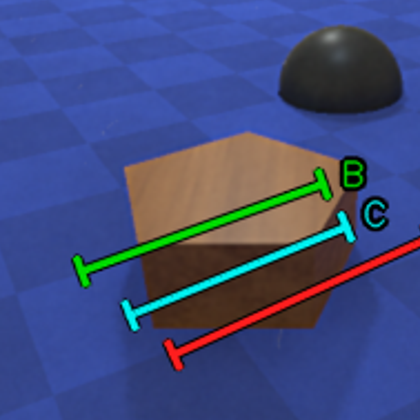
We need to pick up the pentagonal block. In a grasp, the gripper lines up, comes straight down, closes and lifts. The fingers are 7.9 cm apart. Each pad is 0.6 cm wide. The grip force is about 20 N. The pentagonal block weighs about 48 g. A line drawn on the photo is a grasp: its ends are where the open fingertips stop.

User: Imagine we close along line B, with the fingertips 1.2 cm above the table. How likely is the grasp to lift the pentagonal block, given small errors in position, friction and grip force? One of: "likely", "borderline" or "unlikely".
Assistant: likely
